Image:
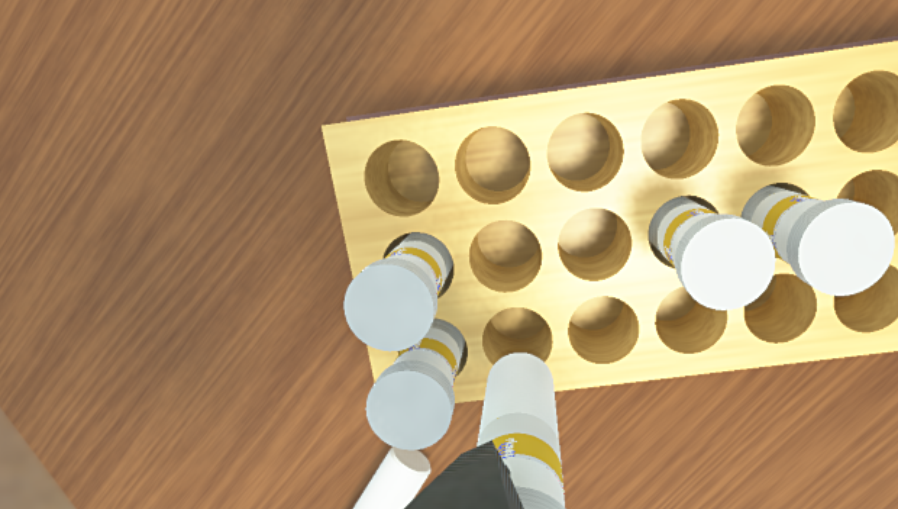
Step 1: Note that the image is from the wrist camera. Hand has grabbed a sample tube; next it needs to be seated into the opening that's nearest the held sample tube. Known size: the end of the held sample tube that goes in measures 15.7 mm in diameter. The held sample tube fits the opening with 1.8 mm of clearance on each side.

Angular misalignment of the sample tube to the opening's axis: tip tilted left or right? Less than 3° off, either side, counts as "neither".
neither

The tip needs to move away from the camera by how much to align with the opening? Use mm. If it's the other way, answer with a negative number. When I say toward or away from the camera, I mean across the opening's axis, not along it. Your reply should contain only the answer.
-2.2

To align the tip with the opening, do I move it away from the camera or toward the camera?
toward

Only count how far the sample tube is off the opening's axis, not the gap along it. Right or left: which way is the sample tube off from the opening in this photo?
It's off to the right.

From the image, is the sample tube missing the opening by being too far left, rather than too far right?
No
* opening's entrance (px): [517, 341]
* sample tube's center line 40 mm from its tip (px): [517, 462]
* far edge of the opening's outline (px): [516, 374]
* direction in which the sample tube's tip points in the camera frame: [0.03, -0.30, 0.95]
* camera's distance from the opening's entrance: 19.0 cm
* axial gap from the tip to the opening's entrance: 25.1 mm
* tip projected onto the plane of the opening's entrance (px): [521, 349]
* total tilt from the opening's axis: 0°
